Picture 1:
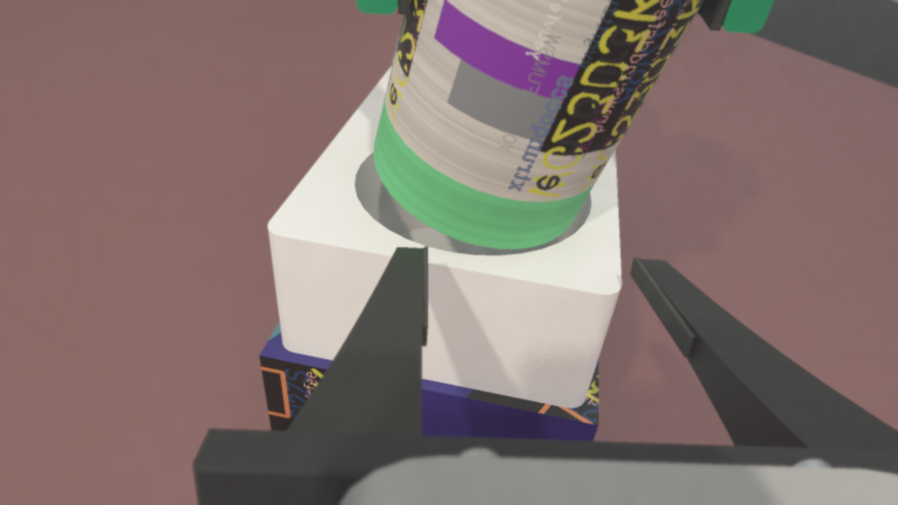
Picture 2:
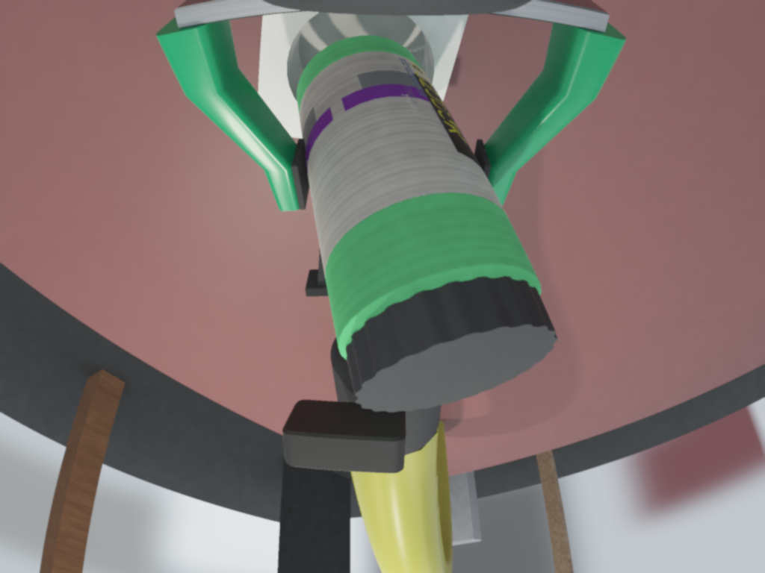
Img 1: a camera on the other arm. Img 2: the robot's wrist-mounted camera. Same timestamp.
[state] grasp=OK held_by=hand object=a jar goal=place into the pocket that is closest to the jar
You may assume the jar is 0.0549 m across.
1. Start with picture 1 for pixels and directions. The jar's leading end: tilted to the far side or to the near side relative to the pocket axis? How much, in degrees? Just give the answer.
far side, 9°
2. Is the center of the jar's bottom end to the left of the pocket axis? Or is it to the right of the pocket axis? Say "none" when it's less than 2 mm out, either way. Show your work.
Leading end at [476, 174], pocket at [473, 183]
Gap along the axis ≈ 6.7 mm
Pushed straight in, it lands at [474, 196]
Its miss has a component of 2.0 px right
Scale that way ≈ 3.69 px/mm
Offset = 2.0 / 3.69 = 0.5 mm
Final answer: none
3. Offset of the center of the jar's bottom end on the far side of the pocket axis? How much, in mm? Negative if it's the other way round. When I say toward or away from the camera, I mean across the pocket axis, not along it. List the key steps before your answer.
Picture 1: leading end at [476, 174], pocket at [473, 183]
Picture 2: leading end at [360, 90], pocket at [360, 71]
Let g be the gap along the axis, d the offset away from picture 1's camera, and s the offset to the right in picture 1
s ≈ 0.5 mm
In picture 1 it looks 2.4 mm out along the axis: 0.86 g + 0.51 d = 2.4
In picture 2 it looks 8.5 mm out along the axis: 0.32 g - 0.95 d = 8.5
Solving: g = 6.7 mm, d = -6.7 mm
Final answer: -6.7
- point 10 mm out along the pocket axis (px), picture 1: [477, 151]
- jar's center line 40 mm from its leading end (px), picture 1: [532, 35]
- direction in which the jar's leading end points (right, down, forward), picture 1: [-0.27, 0.65, 0.71]
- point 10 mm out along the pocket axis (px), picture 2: [359, 78]
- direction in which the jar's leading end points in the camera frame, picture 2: [-0.22, -0.83, 0.51]
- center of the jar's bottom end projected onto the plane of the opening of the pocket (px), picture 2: [360, 85]
